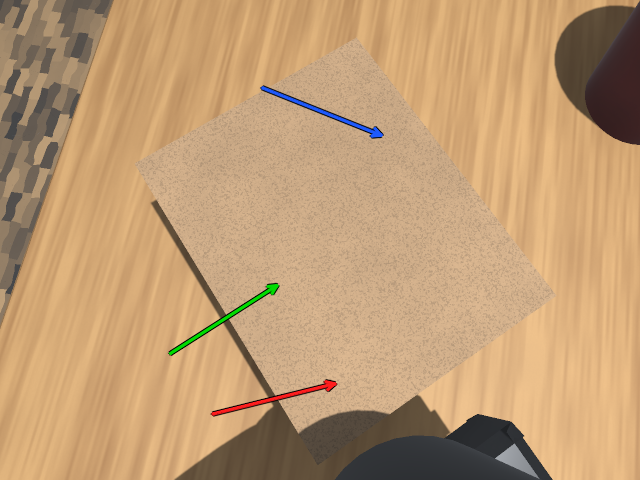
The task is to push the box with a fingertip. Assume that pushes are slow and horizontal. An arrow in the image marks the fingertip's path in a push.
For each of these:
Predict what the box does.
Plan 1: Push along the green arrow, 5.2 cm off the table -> It slides along with almost no turn.
